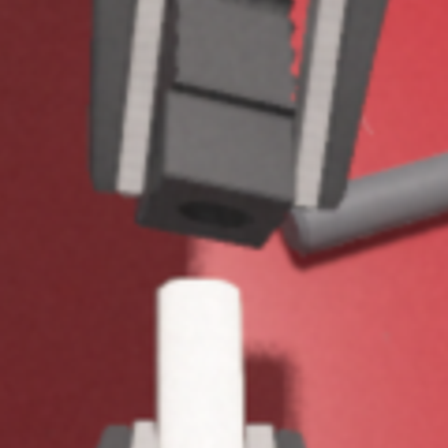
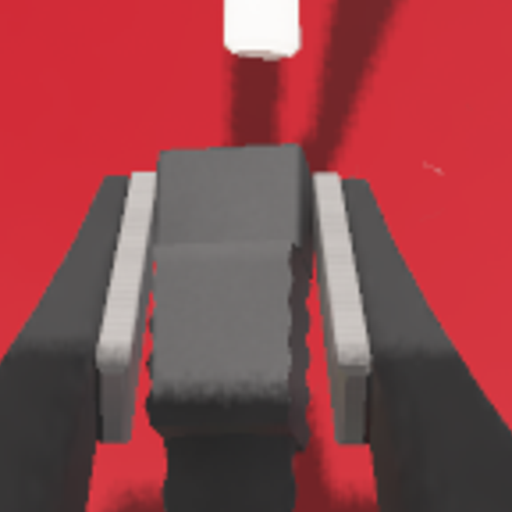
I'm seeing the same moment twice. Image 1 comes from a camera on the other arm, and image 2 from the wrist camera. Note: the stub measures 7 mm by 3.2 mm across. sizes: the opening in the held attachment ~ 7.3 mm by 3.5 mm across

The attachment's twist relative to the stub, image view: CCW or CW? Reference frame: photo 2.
CCW
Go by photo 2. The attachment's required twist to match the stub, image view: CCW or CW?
CW
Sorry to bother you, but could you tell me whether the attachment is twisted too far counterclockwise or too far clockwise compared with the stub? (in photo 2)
Counterclockwise
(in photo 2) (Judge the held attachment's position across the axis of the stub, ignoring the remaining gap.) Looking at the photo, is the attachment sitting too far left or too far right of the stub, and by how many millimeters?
Too far left, 2 mm
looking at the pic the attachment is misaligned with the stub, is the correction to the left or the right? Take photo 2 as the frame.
to the right
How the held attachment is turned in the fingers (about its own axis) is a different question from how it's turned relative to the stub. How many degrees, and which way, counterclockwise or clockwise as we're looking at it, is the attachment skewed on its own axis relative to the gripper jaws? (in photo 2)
10.6 degrees counterclockwise
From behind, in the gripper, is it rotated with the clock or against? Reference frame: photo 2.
against
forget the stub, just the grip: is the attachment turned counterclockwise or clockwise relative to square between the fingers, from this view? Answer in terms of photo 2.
counterclockwise
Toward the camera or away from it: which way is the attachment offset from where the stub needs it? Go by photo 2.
Away
